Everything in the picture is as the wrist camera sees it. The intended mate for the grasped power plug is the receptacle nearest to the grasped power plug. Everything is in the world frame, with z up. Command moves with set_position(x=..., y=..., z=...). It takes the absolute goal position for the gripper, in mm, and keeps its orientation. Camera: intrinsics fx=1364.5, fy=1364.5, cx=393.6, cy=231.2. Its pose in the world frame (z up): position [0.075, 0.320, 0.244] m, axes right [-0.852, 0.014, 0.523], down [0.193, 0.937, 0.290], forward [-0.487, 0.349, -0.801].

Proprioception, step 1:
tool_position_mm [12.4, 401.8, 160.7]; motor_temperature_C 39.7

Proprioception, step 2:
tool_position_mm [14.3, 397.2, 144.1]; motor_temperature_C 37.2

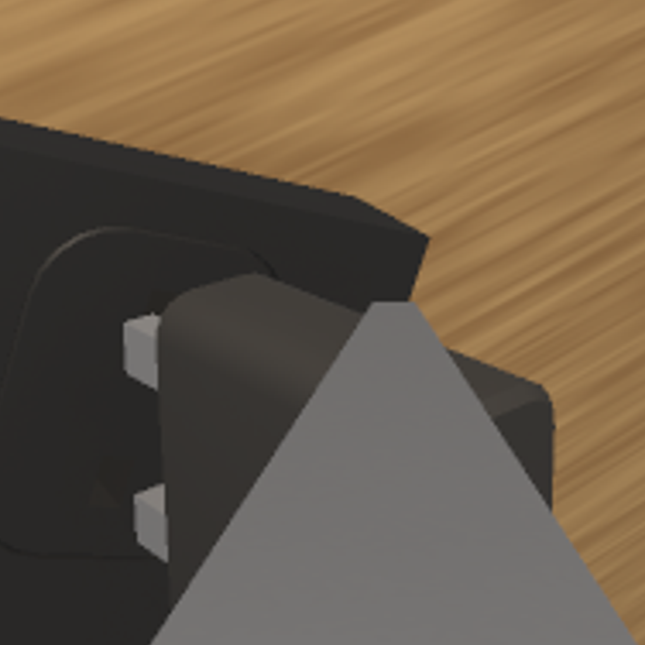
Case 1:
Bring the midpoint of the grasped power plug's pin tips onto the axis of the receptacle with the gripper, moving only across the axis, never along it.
set_position(x=12.4, y=397.0, z=144.1)
